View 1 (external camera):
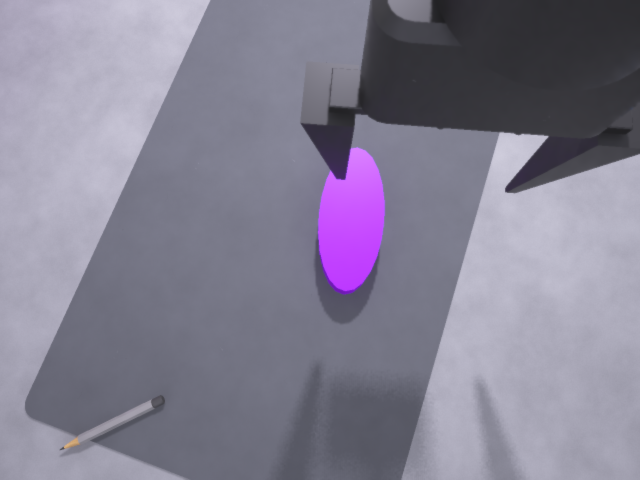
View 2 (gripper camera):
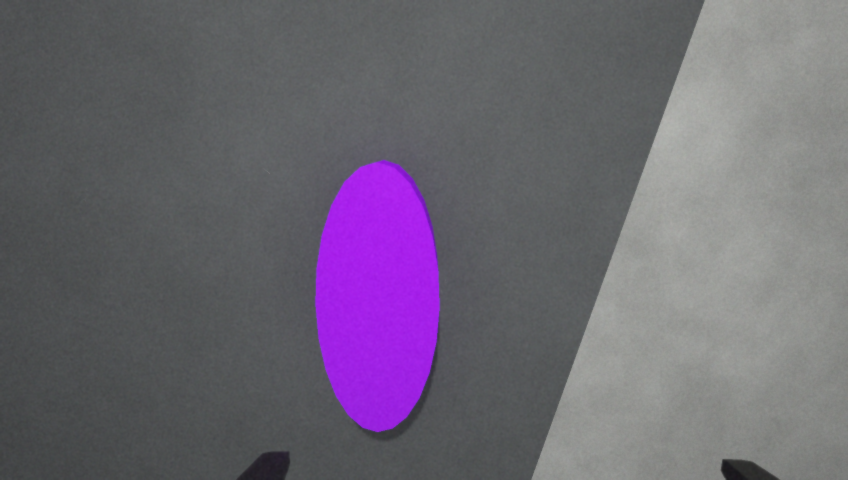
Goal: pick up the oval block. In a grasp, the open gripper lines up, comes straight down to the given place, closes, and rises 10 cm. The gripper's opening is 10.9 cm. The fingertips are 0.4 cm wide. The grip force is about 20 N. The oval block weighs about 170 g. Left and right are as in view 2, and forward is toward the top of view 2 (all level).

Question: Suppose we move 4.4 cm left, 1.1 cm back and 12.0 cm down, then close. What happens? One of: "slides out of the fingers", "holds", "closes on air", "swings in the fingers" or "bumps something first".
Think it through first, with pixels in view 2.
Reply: Open fingertips: [276, 319] and [486, 321]
Their height above the table: 1.5 cm
Way in: clear.
The fingers overlap it by 1.5 cm from their tips.
Width at the pads: 5.7 cm
Once gripped, the pads press on it head-on.
Weight: about 170 g
Center of mass: [380, 295], 1.4 cm horizontally from the middle of where it's gripped
The pads can hold that.
Answer: holds
